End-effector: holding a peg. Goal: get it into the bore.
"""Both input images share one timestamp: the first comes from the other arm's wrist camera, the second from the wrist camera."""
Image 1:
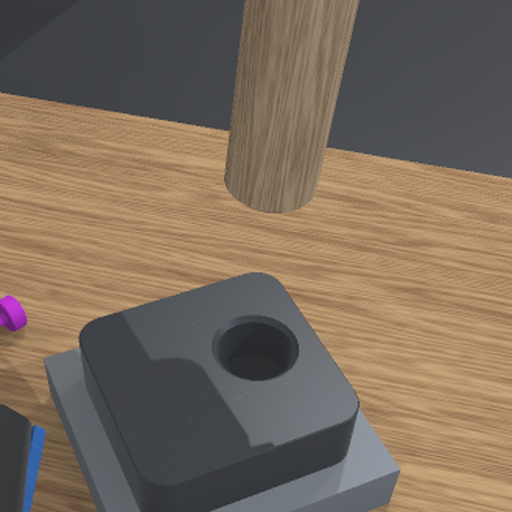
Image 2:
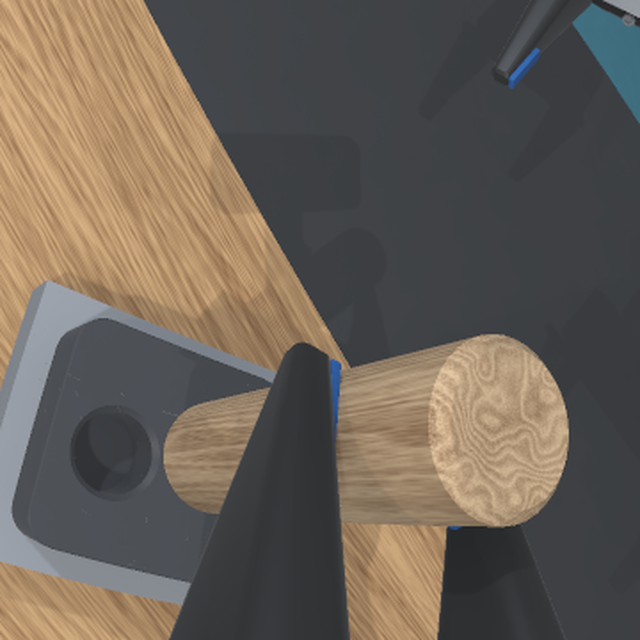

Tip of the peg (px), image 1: (269, 187)
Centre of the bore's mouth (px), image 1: (255, 347)
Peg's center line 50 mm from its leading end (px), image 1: (297, 23)
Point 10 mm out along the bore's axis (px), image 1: (257, 327)
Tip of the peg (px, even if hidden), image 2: (212, 457)
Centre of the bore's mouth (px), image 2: (115, 453)
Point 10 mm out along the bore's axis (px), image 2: (126, 453)
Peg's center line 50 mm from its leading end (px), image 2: (323, 449)
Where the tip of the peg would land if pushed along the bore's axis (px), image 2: (115, 453)
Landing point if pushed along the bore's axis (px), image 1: (255, 347)

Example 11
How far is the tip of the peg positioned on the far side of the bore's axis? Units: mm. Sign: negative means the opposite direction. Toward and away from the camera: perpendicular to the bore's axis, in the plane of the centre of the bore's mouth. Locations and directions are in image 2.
-0.1

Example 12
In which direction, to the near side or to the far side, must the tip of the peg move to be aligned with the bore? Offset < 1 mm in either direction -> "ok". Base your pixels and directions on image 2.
ok

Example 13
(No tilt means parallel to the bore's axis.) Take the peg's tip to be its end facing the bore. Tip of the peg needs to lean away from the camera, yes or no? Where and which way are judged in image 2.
No

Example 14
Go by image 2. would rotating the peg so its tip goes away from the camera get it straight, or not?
no

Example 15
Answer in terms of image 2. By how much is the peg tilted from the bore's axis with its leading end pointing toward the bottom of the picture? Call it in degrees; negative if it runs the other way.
+2

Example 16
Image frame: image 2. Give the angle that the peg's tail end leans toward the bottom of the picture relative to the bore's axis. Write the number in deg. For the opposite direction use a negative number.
-2

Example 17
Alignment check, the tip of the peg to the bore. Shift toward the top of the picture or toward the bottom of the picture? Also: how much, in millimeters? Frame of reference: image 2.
0.0 mm

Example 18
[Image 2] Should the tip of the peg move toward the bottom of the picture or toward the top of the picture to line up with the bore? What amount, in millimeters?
0.0 mm
